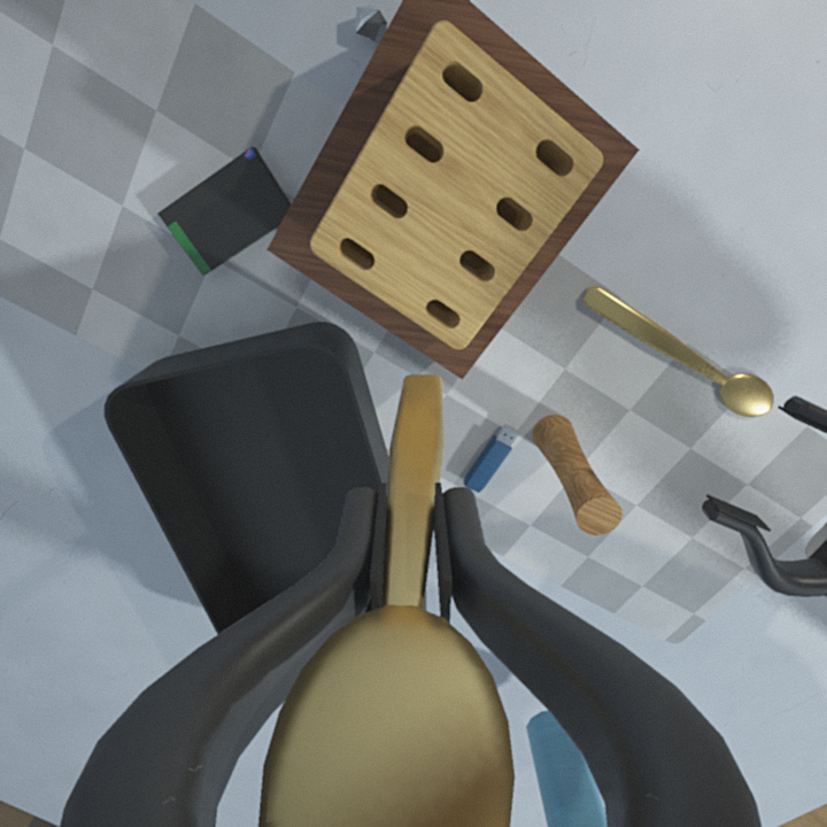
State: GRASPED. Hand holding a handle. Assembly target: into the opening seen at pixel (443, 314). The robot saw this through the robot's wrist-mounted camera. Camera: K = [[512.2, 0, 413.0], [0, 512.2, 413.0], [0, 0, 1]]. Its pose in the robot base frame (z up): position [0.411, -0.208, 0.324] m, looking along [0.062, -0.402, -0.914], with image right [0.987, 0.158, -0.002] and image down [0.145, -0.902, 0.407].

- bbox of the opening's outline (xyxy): [425, 299, 460, 328]
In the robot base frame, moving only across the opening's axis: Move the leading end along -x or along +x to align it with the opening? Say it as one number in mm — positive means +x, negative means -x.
7.0
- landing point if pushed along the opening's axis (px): (421, 343)
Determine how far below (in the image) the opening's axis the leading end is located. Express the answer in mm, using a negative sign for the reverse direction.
13.1
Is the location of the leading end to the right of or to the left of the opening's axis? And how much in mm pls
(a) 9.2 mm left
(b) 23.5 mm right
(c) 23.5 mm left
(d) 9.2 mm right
a
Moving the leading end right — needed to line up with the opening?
yes
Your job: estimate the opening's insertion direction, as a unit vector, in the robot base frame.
[0.00, 0.00, -1.00]
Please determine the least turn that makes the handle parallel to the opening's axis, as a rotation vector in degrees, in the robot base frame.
[2, 3, 0]
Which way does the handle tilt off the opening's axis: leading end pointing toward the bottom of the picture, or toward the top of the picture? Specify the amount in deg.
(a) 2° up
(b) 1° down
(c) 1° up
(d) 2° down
d
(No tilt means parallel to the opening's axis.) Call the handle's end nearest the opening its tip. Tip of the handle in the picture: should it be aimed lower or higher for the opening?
higher
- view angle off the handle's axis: 18°
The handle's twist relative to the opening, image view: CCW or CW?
CCW
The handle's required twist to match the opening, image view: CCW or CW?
CW
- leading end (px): (423, 378)
